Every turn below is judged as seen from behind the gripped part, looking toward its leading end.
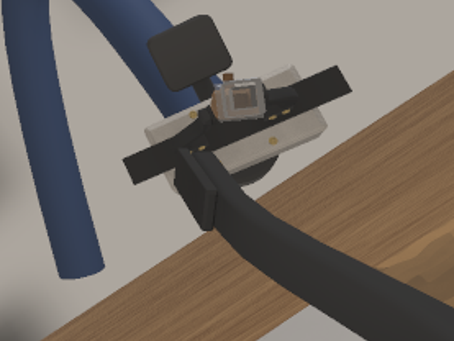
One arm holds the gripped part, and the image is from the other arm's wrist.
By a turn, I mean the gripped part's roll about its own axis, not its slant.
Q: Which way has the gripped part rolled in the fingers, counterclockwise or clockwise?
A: Counterclockwise
